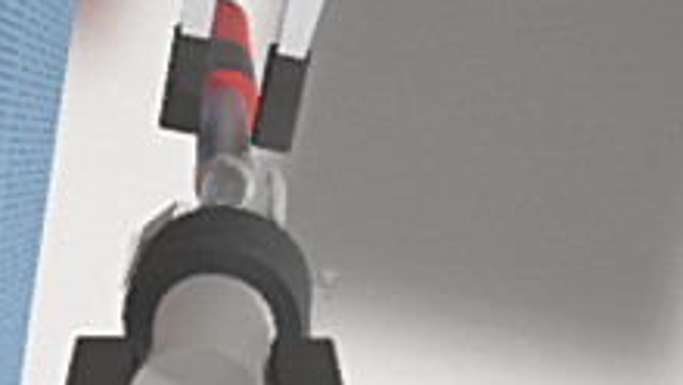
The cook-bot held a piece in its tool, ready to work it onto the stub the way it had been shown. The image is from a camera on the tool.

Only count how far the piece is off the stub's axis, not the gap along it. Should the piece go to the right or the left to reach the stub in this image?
The left
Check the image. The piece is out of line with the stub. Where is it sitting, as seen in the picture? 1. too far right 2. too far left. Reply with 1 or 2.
1
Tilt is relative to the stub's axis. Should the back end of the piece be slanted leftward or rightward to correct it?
It should be slanted rightward.
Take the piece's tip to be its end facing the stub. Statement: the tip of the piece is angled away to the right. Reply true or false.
true
